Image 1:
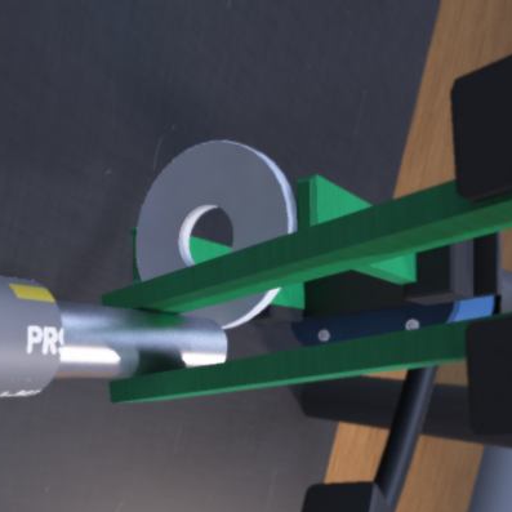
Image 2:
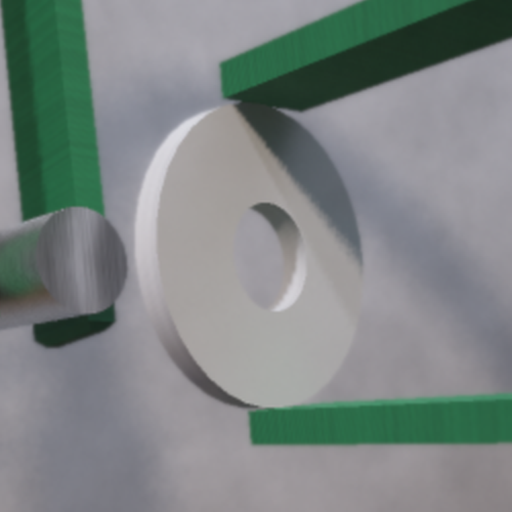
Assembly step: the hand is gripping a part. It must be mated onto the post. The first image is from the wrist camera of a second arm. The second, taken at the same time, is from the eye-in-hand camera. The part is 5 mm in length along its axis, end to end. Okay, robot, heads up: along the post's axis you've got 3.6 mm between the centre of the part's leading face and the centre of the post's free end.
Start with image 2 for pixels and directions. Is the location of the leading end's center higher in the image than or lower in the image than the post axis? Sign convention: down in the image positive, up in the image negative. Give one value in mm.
5.3
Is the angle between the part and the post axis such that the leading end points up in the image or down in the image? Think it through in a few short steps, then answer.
Leading end at (248,261)
10 mm back along its center line: (298,252)
If it were straight, that would be at (294,251)
The difference has a component of 2.1 px down in the image
At about 7.0 px/mm, that's 2.1 / 7.0 = 0.3 mm
Its rear end leans asin(0.3 / 10) = 2° that way, so its leading end points up in the image
Final answer: Up
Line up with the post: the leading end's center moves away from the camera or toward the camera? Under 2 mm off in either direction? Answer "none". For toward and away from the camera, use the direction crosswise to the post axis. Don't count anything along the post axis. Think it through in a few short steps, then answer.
Image 2: leading end at (248,261), post at (83,260)
Image 1: leading end at (205,238), post at (202,347)
Let g be the gap along the axis, d the offset away from image 2's camera, and s the offset downward in image 2
s ≈ 5.3 mm
In image 2 it looks 23.8 mm out along the axis: 0.56 g + 0.83 d - 0.03 s = 23.8
In image 1 it looks -26.8 mm across the axis (down is positive): -1.0 d - 0.06 s = -26.8
Solving: g = 3.5 mm, d = 26.5 mm
Final answer: Toward
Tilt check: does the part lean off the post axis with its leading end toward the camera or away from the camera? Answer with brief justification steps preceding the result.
Leading end at (248,261)
10 mm back along its center line: (298,252)
If it were straight, that would be at (294,251)
The difference has a component of 3.1 px away from the camera
At about 4.83 px/mm, that's 3.1 / 4.83 = 0.6 mm
Its rear end leans asin(0.6 / 10) = 3° that way, so its leading end points toward the camera
Final answer: Toward
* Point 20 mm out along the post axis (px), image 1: (242,349)
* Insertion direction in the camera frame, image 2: [-0.68, 0.02, 0.73]
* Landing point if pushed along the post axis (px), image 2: (232,264)
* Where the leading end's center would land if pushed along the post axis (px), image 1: (197,236)
